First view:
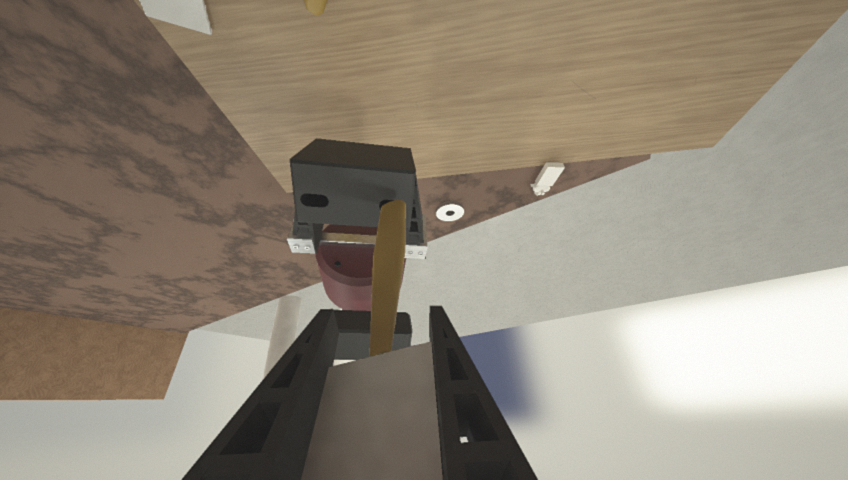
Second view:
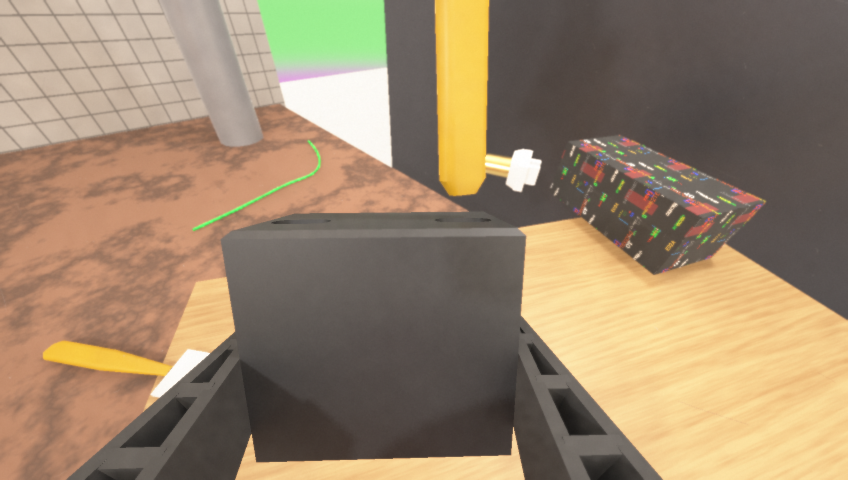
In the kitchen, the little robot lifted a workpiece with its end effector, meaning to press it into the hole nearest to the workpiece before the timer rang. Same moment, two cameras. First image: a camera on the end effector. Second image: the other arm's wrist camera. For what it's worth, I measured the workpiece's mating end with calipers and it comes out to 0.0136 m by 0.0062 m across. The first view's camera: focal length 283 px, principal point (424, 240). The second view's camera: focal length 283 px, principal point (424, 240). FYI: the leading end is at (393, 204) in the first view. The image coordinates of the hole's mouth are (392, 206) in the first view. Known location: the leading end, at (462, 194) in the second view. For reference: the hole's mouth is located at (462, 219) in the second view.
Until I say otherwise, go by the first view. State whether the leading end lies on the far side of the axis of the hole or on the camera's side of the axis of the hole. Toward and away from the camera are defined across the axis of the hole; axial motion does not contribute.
camera's side
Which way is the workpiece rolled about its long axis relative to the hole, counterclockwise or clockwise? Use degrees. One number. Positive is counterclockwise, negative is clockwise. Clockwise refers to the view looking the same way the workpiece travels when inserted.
25
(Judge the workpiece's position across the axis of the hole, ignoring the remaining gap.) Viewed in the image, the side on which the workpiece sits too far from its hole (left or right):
Right
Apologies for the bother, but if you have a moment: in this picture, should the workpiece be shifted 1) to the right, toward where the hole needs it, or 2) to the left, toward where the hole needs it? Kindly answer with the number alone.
2
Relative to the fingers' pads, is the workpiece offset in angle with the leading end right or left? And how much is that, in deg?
0 degrees
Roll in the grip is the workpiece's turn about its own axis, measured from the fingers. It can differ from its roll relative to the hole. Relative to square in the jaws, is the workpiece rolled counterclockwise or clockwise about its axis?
counterclockwise
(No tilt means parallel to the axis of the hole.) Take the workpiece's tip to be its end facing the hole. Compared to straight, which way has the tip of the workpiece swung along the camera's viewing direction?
Toward the camera
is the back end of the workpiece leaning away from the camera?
yes
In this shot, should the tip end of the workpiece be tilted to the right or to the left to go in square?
It should be tilted to the left.
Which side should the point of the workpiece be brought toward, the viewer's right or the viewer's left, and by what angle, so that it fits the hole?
The viewer's left, 2°
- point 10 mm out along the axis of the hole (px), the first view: (392, 213)
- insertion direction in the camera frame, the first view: [-0.09, -0.49, 0.86]
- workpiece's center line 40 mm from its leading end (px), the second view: (462, 23)
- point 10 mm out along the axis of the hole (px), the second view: (463, 181)
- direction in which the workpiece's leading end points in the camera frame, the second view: [0.04, 0.96, 0.28]
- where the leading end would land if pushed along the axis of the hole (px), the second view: (462, 217)
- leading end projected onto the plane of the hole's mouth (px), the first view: (393, 199)
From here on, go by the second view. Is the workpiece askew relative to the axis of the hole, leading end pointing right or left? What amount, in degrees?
right, 1 degree
